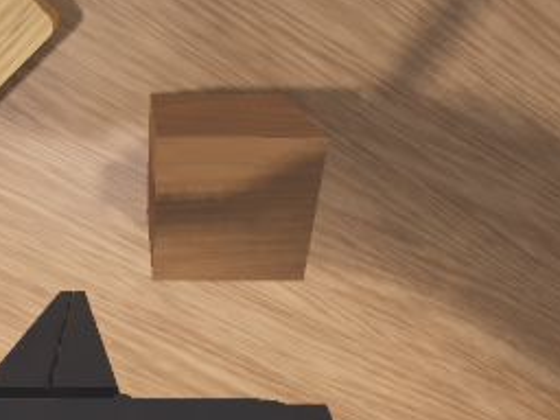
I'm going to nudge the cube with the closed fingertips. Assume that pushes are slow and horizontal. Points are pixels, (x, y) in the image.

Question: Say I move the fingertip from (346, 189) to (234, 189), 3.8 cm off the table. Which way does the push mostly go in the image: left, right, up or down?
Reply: left

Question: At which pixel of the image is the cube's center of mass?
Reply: (221, 181)

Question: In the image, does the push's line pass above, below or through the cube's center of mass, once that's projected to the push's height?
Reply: Through it

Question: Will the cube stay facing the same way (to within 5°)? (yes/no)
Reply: yes
